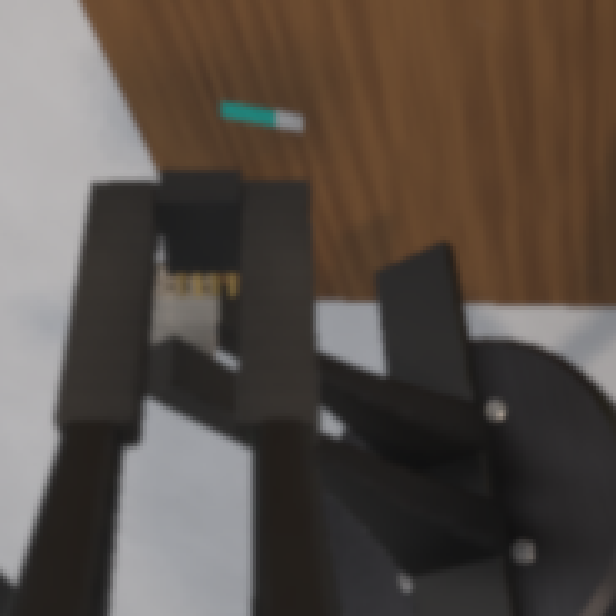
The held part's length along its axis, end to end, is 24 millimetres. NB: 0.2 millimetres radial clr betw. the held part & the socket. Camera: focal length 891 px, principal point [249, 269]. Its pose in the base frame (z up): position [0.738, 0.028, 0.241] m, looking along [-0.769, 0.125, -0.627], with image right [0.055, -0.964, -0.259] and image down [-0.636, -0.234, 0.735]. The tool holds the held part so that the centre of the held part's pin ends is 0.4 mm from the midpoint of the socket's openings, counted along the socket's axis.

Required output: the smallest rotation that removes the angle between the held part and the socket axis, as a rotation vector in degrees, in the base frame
[0, 1, -4]
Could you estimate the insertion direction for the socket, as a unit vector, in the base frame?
[-1.00, 0.00, -0.03]
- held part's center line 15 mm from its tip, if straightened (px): [209, 225]
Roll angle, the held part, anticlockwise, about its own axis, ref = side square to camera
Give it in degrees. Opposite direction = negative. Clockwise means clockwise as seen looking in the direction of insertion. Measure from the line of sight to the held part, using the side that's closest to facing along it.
-6
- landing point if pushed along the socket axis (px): [208, 290]
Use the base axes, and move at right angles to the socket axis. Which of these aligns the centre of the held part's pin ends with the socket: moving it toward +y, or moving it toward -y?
+y
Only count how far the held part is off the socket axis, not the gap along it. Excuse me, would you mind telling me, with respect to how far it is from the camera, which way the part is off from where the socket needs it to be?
Too near the camera
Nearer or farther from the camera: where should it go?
farther
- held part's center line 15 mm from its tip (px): [202, 225]
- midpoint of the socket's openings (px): [180, 280]
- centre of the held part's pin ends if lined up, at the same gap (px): [180, 278]
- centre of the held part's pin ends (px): [208, 288]
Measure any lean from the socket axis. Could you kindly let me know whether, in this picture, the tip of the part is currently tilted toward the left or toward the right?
The tip is tilted toward the right.
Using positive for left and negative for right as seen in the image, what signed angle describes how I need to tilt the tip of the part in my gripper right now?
4°
